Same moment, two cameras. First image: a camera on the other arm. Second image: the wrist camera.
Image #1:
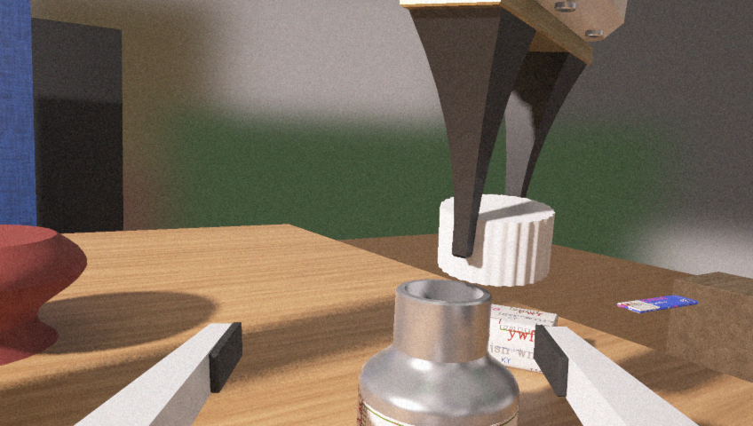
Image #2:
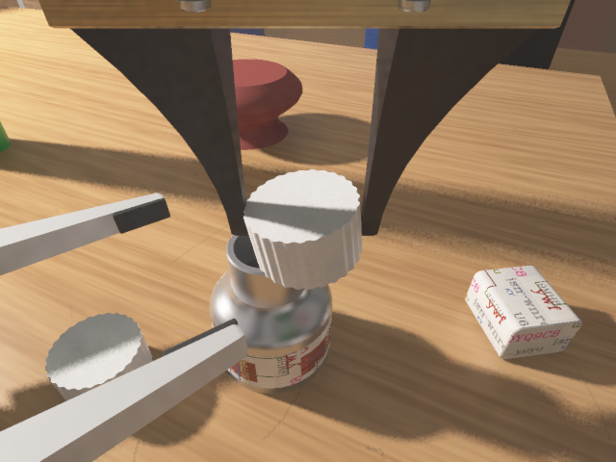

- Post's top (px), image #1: (443, 290)
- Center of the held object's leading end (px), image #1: (492, 265)
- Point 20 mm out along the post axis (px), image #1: (447, 221)
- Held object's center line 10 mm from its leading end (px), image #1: (494, 233)
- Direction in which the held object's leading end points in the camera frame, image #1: [-0.01, 0.96, 0.26]
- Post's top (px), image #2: (266, 244)
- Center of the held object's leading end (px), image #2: (309, 248)
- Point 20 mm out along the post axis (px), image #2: (262, 195)
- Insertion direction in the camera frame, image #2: [0.00, 0.77, 0.64]
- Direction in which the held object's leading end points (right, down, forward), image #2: [0.14, 0.73, 0.67]
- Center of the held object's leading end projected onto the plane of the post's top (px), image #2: (309, 263)
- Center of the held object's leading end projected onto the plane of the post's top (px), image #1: (490, 286)
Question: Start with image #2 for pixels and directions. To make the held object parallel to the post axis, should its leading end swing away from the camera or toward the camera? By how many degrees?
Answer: 2° toward
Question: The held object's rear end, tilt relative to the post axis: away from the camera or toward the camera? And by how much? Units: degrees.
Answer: 2° toward
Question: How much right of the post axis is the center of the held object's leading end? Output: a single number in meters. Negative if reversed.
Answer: +0.0135
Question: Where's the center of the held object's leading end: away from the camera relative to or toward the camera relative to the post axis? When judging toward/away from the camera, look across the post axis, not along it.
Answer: Toward
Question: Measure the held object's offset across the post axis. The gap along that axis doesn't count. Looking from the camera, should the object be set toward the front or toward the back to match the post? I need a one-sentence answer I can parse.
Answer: It should be set toward the back.
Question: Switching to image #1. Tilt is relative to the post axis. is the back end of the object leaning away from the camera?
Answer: no
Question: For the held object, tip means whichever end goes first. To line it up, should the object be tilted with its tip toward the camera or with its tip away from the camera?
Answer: Tilt it 9° with its tip toward the camera.
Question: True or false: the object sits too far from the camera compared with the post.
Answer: True
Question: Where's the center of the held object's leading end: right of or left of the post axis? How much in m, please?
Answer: 0.0135 m right
